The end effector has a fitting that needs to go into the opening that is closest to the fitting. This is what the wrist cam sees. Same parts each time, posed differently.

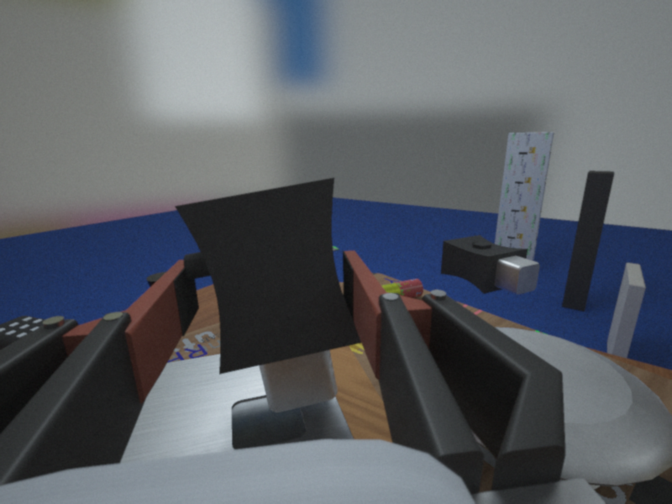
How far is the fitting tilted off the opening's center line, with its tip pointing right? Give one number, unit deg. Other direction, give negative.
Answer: 8
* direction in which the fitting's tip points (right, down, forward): [0.17, 0.97, 0.19]

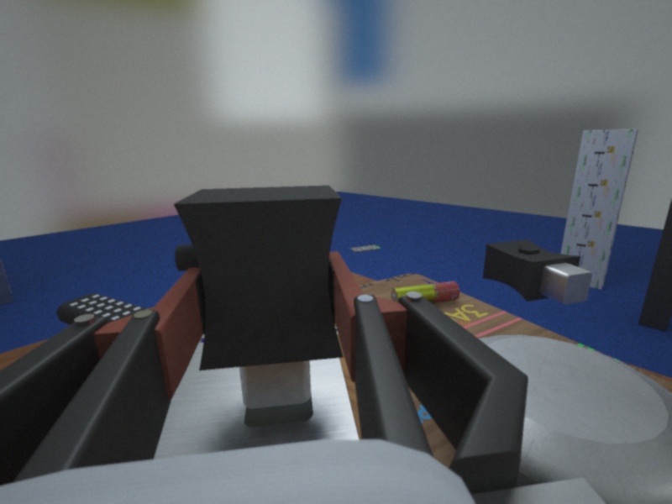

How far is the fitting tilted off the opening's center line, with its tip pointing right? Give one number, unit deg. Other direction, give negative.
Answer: 0
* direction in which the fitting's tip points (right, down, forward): [0.02, 0.96, 0.30]

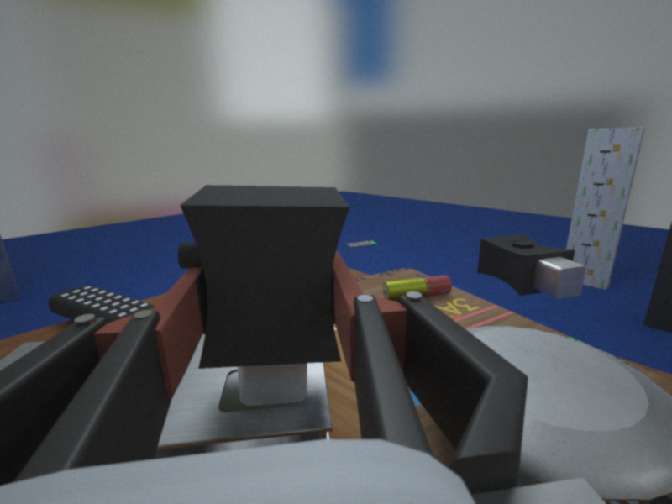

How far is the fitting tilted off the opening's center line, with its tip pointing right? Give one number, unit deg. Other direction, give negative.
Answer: -2
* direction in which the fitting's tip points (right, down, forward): [-0.04, 0.94, 0.34]

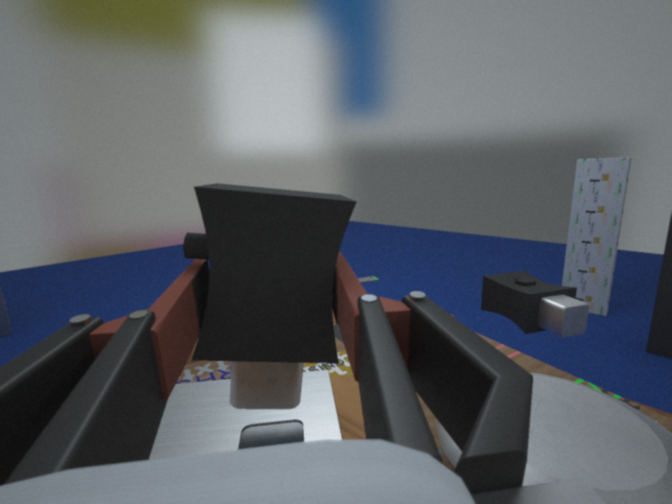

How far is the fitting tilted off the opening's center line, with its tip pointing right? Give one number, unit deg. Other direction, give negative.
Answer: -7
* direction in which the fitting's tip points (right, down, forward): [-0.10, 0.97, 0.21]

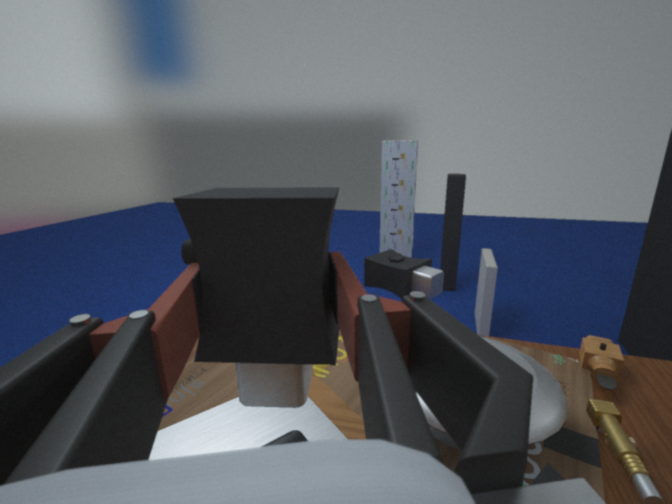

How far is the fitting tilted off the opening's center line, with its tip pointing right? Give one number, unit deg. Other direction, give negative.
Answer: -1
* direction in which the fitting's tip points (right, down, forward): [0.01, 0.96, 0.27]

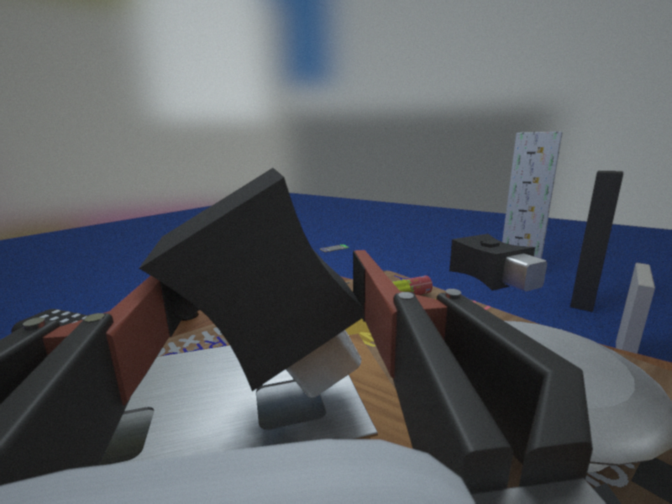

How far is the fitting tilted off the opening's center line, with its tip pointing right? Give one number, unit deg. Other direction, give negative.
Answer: 29
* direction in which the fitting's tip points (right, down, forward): [0.48, 0.78, 0.39]

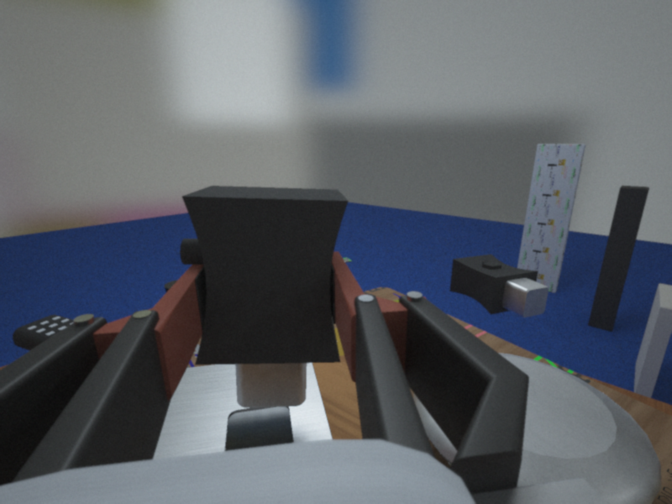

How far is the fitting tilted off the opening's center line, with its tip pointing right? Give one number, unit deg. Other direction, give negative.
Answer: -2
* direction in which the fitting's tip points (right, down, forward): [-0.04, 0.96, 0.27]

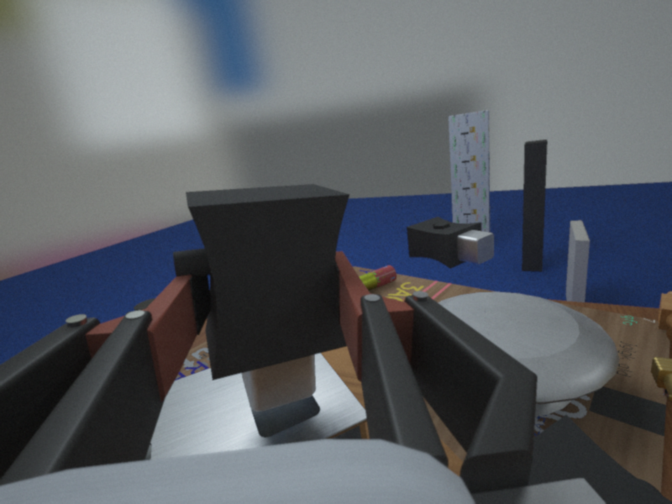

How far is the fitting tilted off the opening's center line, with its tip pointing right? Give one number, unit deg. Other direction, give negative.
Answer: -7
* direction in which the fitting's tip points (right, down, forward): [0.02, 0.96, 0.30]
